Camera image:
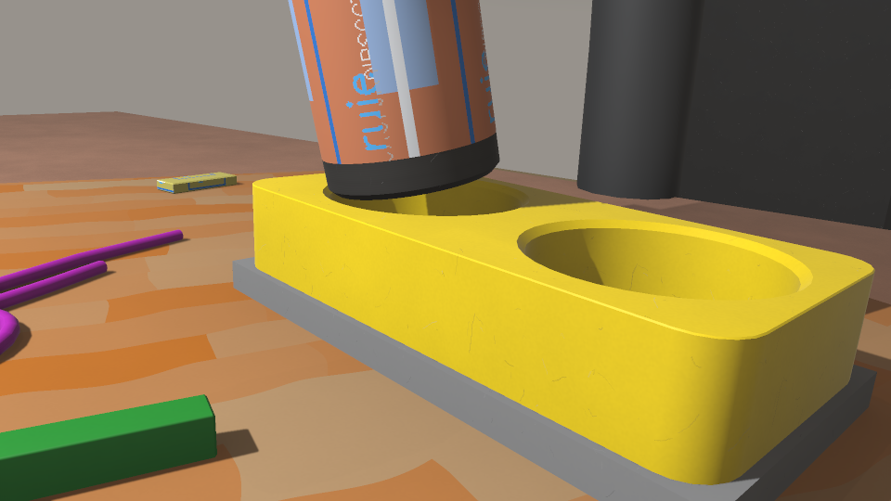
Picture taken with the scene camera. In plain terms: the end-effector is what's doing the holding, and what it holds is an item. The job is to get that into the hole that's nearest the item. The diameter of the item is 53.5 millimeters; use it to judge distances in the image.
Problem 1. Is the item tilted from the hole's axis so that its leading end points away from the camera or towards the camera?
Away

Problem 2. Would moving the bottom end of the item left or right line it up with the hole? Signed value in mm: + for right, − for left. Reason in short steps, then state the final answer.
Leading end at x=415, y=177, hole at x=426, y=192
Gap along the axis ≈ 5.1 mm
Pushed straight in, it lands at x=414, y=194
Its miss has a component of 12.2 px left
Scale that way ≈ 3.18 px/mm
Offset = 12.2 / 3.18 = 3.8 mm
=> 3.8

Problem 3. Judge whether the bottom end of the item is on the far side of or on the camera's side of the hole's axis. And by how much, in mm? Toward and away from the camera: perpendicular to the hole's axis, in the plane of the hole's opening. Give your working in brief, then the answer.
Leading end at x=415, y=177, hole at x=426, y=192
Gap along the axis ≈ 5.1 mm
Pushed straight in, it lands at x=414, y=194
Its miss has a component of 2.0 px towards the camera
Scale that way ≈ 0.61 px/mm
Offset = 2.0 / 0.61 = 3.3 mm
=> Camera's side, 3.3 mm

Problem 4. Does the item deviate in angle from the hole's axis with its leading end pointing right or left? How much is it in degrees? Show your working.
Leading end at x=415, y=177
30 mm back along its center line: x=398, y=79
If it were straight, that would be at x=418, y=78
The difference has a component of 20.1 px left
At about 3.37 px/mm, that's 20.1 / 3.37 = 6.0 mm
Its back end leans asin(6.0 / 30) = 12° that way, so its leading end points right
=> Right, 12 deg
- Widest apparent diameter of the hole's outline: 194 px
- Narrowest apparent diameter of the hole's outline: 37 px
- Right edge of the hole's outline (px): x=522, y=196
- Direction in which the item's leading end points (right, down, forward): [0.15, 0.94, 0.31]
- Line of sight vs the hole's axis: 79 deg
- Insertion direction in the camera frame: [-0.05, 0.96, 0.27]
